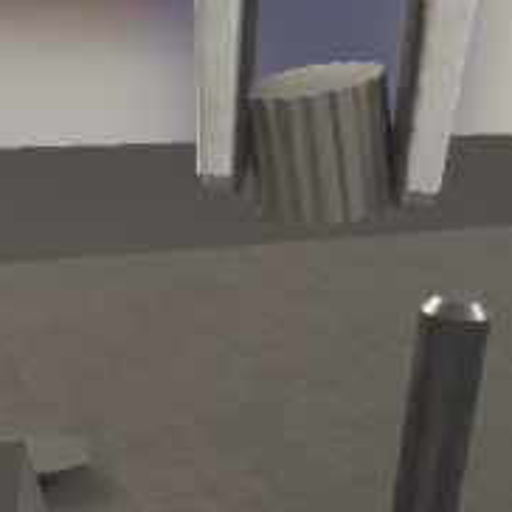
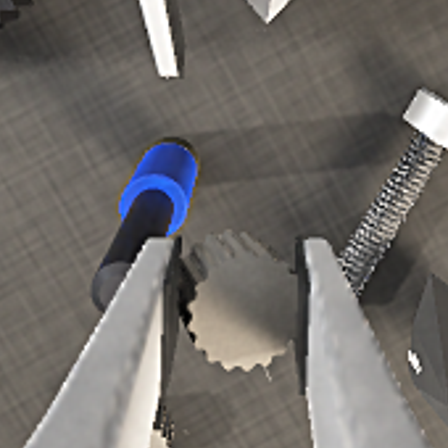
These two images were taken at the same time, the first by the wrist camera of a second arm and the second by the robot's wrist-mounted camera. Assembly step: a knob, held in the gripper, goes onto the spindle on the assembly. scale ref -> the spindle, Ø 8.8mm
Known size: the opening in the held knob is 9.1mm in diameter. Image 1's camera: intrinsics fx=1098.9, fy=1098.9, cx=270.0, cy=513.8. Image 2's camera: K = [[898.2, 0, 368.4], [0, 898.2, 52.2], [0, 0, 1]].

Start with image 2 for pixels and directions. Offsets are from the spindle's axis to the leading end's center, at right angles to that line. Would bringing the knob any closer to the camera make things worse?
Yes

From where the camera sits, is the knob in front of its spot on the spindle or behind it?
in front

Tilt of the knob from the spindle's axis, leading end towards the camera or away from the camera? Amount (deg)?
Away, 6 degrees

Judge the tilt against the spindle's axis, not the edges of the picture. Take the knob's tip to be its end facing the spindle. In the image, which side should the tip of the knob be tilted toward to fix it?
Right

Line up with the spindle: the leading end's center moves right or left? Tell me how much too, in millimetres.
Left, 15.1 mm

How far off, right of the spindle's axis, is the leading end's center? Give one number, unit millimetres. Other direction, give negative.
+15.1
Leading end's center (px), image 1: [328, 203]
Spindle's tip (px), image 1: [457, 296]
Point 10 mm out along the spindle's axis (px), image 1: [470, 212]
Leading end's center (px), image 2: [227, 283]
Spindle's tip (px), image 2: [118, 293]
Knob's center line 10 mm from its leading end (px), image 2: [242, 304]
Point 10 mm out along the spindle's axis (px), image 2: [108, 318]
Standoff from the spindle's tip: 10.9 mm
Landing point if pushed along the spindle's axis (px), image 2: [228, 259]
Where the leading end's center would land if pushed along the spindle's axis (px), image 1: [320, 298]

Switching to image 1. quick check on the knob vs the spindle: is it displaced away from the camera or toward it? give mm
toward the camera, 6.7 mm

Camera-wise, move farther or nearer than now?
Farther
